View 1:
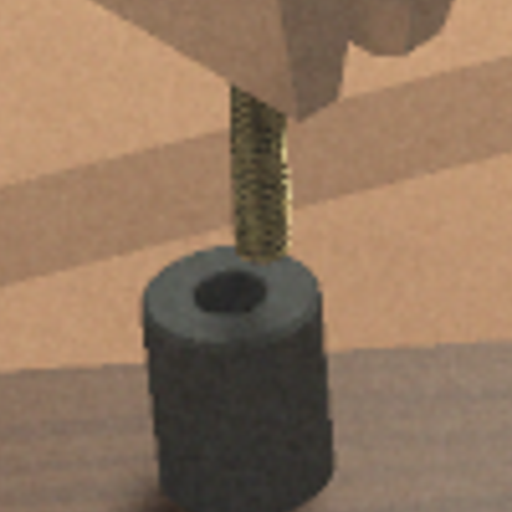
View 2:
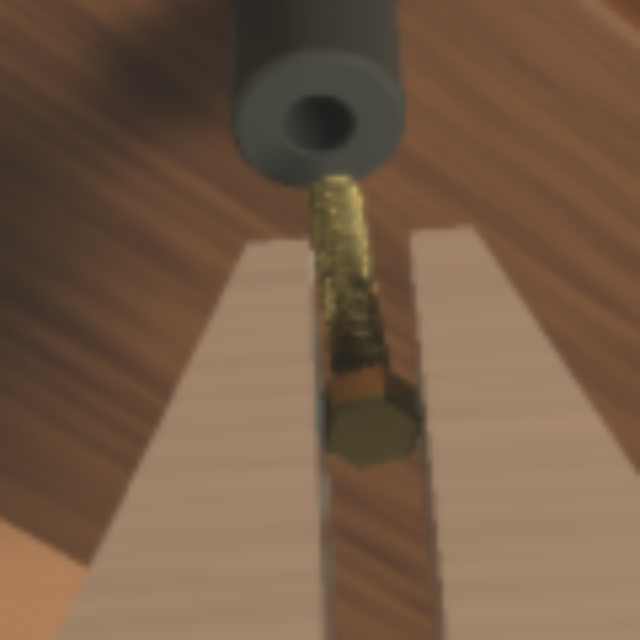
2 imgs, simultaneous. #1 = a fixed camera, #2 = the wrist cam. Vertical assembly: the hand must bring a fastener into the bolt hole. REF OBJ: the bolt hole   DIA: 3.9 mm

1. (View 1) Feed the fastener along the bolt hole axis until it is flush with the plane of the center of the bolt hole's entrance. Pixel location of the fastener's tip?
(266, 302)
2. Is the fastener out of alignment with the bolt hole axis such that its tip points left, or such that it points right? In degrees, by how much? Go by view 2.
4° left
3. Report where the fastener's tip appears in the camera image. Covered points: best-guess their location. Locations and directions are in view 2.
(331, 194)
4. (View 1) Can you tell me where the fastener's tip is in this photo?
(261, 250)
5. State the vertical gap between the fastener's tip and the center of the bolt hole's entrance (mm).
3.4
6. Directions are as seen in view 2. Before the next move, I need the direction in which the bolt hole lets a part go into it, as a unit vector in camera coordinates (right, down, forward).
[0.07, -0.69, 0.72]
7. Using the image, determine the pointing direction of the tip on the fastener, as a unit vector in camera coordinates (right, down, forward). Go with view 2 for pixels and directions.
[0.00, -0.68, 0.73]
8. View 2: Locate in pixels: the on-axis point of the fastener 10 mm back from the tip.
(351, 314)
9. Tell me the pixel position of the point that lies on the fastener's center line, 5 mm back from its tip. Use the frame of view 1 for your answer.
(259, 167)
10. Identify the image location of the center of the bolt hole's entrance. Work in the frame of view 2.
(318, 126)
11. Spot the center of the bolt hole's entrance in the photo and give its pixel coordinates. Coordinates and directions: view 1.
(229, 292)
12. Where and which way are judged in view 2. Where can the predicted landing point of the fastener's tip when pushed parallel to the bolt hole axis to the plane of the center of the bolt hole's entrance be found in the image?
(329, 156)
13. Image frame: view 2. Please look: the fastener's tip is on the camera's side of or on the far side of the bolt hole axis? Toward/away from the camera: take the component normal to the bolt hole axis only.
Far side
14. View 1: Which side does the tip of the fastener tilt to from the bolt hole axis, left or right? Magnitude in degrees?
3° left
